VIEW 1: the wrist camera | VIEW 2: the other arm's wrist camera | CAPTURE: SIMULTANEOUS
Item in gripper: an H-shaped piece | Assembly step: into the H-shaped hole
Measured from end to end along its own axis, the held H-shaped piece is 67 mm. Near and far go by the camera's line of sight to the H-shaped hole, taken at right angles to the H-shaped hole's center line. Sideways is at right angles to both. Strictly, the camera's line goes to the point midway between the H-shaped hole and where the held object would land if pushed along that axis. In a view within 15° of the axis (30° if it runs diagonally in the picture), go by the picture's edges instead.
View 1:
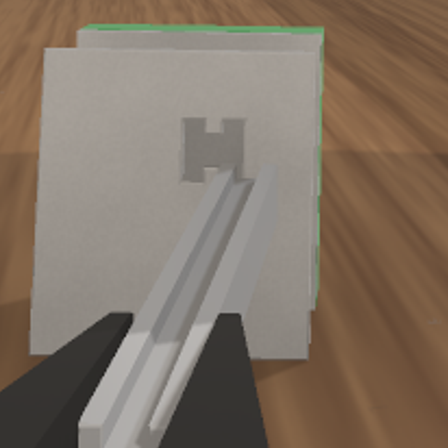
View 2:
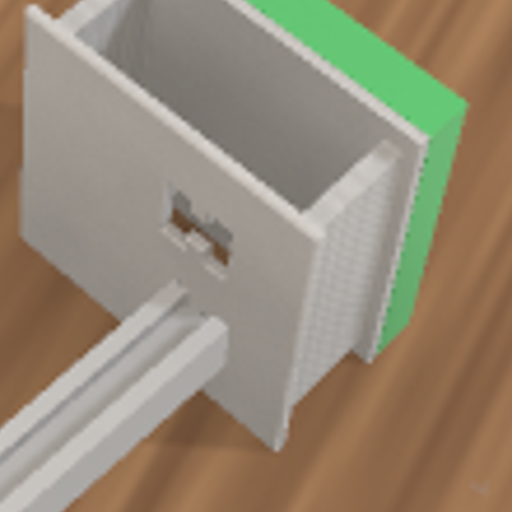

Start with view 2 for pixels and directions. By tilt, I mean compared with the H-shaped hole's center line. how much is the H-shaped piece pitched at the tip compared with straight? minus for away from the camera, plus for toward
+4°
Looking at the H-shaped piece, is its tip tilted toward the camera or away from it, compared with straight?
toward
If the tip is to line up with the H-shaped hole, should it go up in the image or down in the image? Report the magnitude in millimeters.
Up, 8 mm
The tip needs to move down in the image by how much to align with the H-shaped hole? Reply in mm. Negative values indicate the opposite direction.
-8
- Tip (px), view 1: [249, 191]
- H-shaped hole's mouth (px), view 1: [212, 151]
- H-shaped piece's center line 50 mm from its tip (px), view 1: [171, 369]
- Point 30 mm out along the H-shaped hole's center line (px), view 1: [176, 214]
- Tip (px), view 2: [201, 321]
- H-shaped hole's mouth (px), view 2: [195, 232]
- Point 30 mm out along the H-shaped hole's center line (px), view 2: [23, 385]
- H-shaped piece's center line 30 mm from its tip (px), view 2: [19, 480]
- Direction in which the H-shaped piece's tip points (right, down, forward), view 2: [0.72, -0.55, 0.42]
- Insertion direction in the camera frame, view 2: [0.69, -0.54, 0.48]
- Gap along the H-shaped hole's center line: 7 mm
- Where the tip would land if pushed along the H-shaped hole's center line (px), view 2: [237, 287]
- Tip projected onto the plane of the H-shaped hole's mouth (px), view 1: [255, 178]
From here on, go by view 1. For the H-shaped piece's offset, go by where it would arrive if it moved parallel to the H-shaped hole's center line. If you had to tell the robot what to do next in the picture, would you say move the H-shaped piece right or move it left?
I'd say move it left.
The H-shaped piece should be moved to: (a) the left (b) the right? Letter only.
a
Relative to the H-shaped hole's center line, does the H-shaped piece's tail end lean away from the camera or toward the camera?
Away
